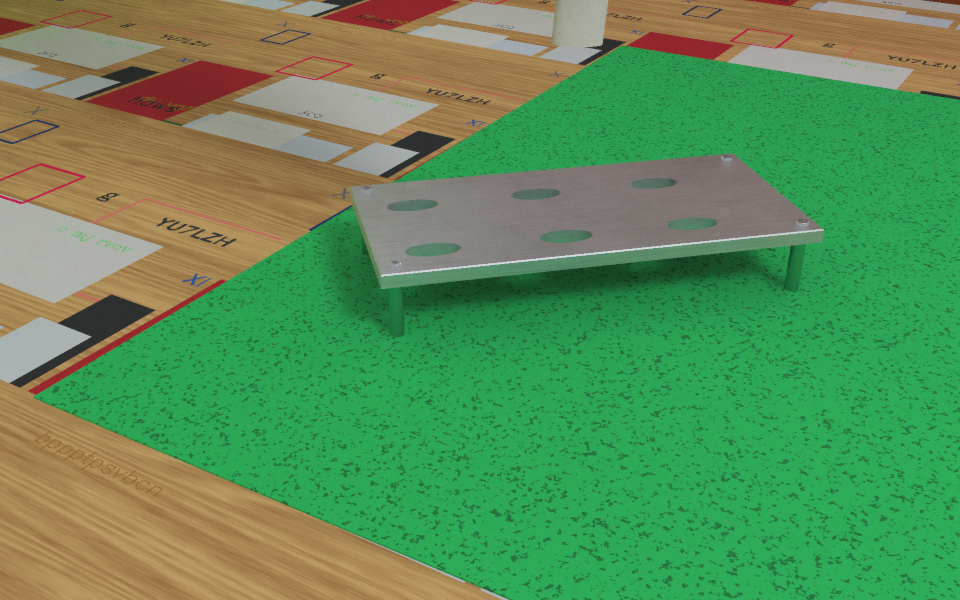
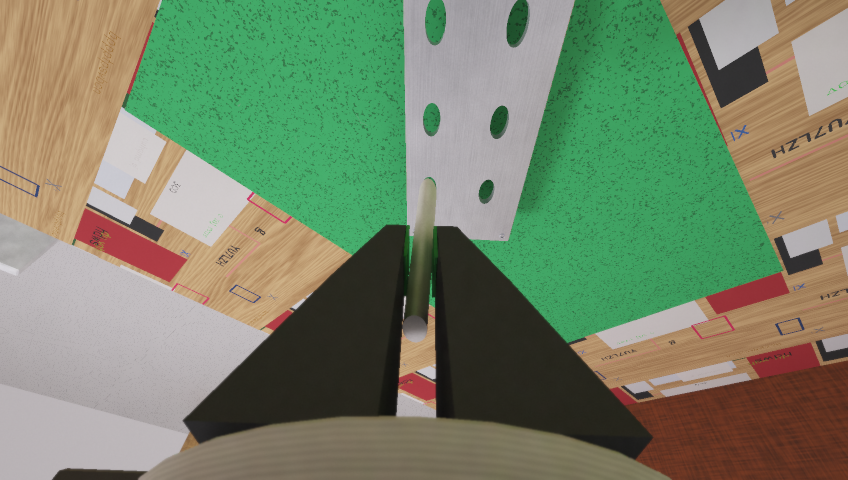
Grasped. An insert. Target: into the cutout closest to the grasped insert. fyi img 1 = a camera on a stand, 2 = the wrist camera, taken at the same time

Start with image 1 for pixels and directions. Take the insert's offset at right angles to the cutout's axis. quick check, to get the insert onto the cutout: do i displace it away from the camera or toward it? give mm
toward the camera, 1.1 mm
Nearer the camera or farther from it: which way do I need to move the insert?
Nearer the camera.
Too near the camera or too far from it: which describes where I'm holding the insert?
Too far from it.
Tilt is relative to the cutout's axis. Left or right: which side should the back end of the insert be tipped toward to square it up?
Left
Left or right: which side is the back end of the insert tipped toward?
Right
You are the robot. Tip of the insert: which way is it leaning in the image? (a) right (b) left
b
